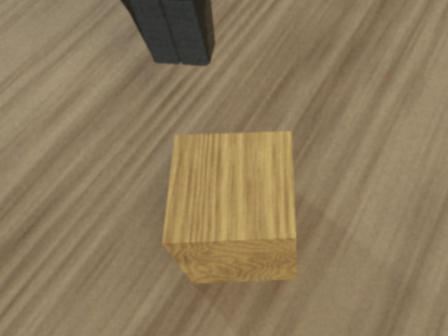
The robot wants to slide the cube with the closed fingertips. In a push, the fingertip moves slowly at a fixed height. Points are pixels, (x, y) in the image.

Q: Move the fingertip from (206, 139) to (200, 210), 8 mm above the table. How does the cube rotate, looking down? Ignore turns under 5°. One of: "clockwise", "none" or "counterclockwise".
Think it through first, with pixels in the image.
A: In the image, it goes mostly down.
The center of mass is at (239, 211). Projected to the push's height, it's at (243, 226).
The push's line passes left of the center of mass.
Pushing down, left of the center of mass, turns it counterclockwise.
Answer: counterclockwise
